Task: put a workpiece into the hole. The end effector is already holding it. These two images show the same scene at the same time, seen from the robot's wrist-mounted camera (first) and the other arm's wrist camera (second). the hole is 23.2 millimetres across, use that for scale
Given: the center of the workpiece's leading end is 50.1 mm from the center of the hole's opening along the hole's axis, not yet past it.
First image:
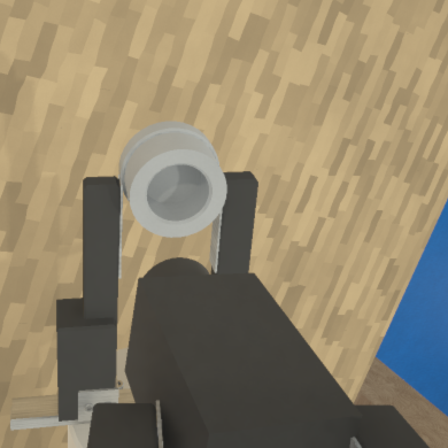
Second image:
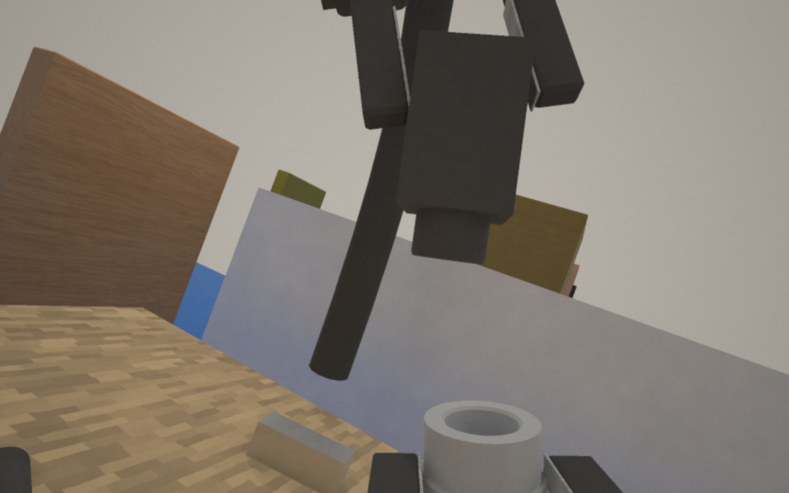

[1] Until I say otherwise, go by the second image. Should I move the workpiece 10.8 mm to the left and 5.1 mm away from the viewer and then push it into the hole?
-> No. That move goes the wrong way. Tilt the workpiece's tail end 7.1 degrees to the left and 2.2 degrees toward the viewer, pivoting on its tip. Move the workpiece 10.8 mm to the right and 5.1 mm away from the viewer. Then guide it straight in.
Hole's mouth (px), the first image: [178, 194]
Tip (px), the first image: [173, 290]
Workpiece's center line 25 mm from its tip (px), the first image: [203, 348]
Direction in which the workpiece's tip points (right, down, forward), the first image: [-0.26, -0.32, 0.91]
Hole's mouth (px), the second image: [481, 419]
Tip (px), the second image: [447, 259]
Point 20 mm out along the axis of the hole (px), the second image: [481, 355]
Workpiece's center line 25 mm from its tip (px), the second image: [457, 179]
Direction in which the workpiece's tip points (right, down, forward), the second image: [-0.14, 0.99, -0.03]
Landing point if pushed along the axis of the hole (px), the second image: [446, 423]
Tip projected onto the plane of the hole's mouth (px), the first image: [147, 204]
